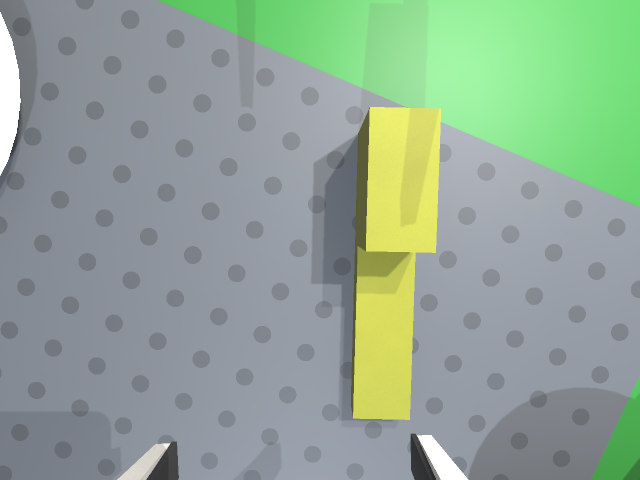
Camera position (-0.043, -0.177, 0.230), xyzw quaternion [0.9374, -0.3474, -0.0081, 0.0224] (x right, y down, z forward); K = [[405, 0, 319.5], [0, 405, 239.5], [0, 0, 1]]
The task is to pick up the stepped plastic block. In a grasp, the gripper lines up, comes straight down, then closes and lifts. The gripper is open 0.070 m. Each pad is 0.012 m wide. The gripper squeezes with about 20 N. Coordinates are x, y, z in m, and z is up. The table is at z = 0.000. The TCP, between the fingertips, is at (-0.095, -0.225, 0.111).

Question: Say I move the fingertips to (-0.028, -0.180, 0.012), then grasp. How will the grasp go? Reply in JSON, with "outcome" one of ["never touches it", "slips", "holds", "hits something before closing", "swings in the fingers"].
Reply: {"outcome": "hits something before closing"}

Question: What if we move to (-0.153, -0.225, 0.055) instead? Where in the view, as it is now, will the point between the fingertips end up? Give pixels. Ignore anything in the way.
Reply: (202, 466)

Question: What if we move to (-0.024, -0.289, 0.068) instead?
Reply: (534, 398)
